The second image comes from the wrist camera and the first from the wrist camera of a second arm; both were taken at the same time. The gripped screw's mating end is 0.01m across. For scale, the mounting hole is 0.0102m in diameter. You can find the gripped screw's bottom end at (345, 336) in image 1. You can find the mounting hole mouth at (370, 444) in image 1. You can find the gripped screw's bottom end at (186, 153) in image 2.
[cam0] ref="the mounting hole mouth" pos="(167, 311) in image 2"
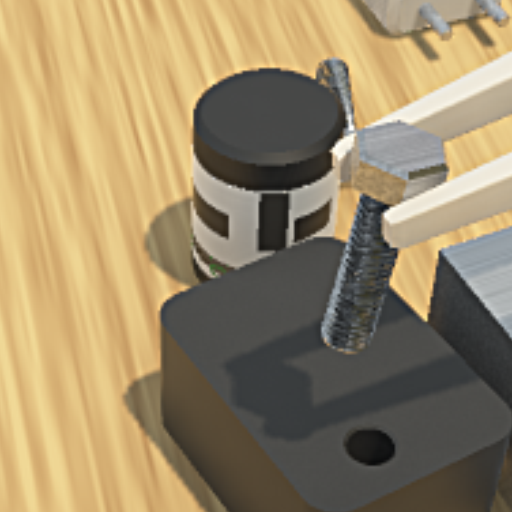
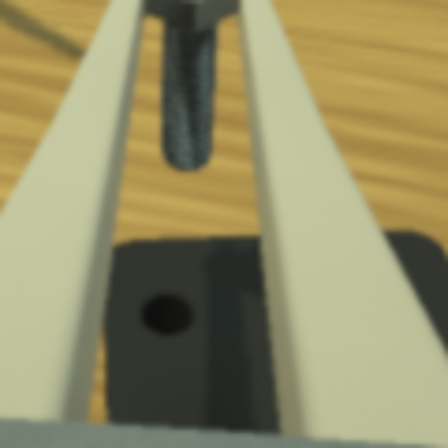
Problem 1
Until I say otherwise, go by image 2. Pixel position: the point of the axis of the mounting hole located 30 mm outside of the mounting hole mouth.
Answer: (168, 190)

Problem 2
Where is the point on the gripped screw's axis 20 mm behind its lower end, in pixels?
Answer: (188, 76)

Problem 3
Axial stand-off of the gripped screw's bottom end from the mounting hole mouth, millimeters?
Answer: 32.8 mm

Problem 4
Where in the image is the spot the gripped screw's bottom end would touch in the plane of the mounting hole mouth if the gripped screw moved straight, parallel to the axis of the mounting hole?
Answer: (184, 284)

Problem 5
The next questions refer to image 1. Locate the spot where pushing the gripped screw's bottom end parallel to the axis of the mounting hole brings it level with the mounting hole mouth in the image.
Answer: (332, 444)

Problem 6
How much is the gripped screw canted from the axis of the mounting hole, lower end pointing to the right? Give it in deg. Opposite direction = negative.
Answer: -8

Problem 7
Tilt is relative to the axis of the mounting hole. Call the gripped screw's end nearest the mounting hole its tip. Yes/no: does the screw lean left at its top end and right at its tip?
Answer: no

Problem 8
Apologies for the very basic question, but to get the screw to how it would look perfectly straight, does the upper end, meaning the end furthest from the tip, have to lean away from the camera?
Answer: No

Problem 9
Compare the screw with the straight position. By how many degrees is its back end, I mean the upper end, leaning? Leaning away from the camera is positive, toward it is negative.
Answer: +6°

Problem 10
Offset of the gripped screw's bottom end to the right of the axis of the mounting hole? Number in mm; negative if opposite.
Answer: -7.9

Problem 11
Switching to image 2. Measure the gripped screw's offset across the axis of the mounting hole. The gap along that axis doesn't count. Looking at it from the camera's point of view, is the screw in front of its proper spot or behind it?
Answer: behind

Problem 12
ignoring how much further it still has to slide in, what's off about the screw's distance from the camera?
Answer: it's too far
